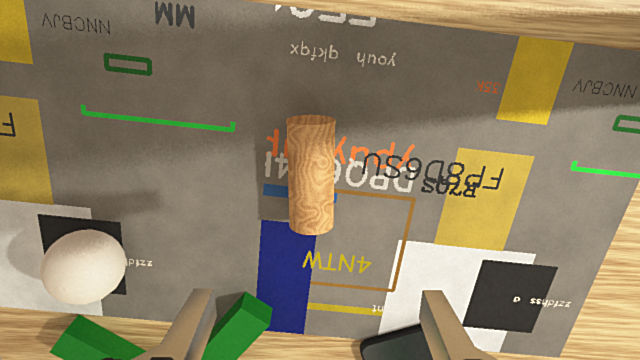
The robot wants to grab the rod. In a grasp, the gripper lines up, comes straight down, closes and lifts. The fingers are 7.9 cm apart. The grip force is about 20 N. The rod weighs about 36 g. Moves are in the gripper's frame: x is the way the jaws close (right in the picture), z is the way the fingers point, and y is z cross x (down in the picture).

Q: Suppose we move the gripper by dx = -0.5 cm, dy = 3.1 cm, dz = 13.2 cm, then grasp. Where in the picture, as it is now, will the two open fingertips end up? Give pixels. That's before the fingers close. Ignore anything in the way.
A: [258, 218] and [365, 219]

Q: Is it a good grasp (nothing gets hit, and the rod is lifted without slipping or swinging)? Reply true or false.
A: true

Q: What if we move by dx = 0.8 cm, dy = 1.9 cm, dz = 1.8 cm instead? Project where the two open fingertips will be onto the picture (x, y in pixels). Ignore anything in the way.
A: [247, 311] and [424, 312]

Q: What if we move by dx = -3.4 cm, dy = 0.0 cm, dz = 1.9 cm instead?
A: [147, 272] and [330, 274]

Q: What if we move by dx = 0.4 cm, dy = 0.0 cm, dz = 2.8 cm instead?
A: [240, 261] and [414, 262]

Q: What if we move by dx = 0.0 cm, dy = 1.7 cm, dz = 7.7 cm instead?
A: [251, 240] and [385, 241]

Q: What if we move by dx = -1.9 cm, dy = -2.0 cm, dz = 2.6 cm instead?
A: [182, 224] and [366, 225]

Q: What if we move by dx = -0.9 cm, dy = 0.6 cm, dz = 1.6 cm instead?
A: [205, 289] and [388, 291]

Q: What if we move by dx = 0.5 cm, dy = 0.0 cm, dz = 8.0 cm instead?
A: [259, 211] and [394, 212]
